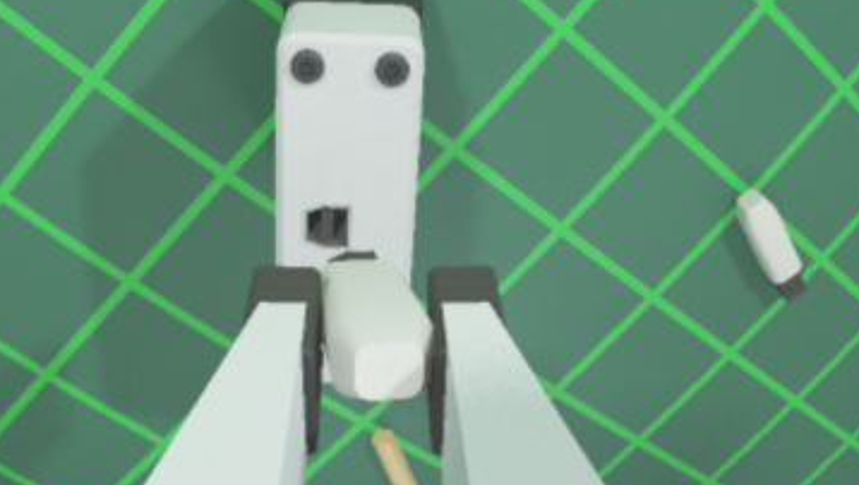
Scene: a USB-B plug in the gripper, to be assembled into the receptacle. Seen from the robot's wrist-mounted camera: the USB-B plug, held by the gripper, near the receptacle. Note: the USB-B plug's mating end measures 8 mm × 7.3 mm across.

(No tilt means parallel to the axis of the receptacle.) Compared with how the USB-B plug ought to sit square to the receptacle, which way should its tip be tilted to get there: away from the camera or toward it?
Toward it

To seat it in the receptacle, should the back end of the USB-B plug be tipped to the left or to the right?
left

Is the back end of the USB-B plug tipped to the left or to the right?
right

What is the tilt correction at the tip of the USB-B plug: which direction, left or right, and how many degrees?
Right, 6°

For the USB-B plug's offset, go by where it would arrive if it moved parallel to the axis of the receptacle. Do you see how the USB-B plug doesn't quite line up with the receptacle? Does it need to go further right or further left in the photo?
It needs to go further left.

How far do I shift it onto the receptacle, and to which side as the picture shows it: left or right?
4.6 mm to the left

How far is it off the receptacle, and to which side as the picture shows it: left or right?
4.6 mm to the right

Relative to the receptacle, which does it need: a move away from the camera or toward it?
away

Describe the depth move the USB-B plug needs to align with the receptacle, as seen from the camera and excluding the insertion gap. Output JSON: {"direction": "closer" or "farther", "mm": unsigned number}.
{"direction": "farther", "mm": 9.0}
